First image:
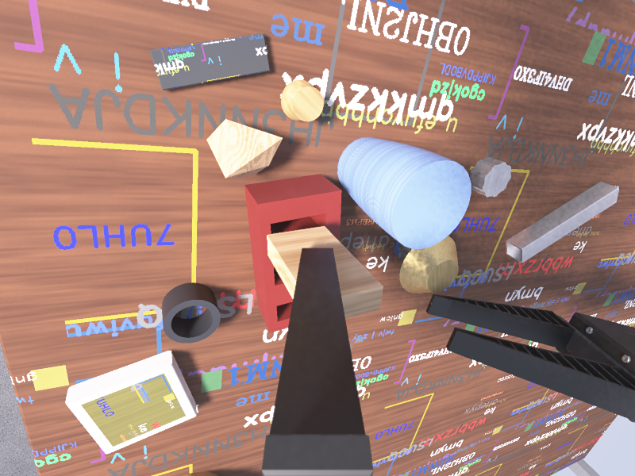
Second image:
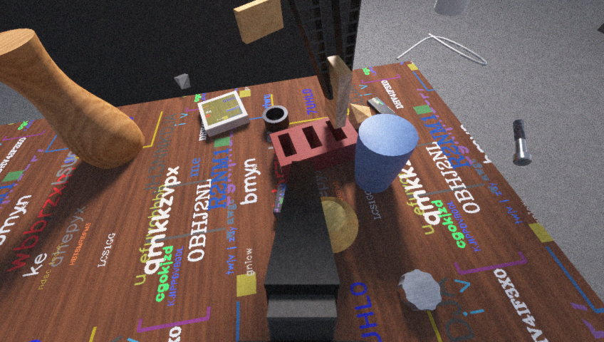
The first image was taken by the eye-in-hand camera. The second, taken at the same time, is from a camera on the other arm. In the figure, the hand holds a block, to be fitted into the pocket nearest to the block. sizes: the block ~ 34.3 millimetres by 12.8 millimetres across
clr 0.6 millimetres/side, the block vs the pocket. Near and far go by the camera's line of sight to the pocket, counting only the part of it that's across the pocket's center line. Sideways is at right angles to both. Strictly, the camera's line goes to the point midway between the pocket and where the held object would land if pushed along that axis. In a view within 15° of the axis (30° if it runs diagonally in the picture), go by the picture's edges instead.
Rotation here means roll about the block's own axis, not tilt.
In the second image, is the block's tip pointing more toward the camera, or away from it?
Away
